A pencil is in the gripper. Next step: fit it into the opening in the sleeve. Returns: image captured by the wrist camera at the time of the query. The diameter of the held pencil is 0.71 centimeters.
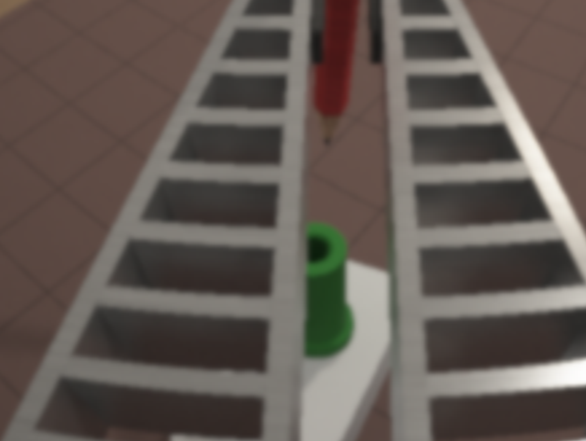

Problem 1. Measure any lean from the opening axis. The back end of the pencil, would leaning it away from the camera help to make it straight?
Yes
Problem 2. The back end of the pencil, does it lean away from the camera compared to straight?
No
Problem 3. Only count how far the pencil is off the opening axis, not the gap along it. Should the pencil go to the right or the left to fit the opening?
It should go to the left.
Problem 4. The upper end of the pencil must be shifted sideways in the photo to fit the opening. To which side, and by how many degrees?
Left, 4°
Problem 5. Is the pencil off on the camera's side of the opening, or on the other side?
the camera's side
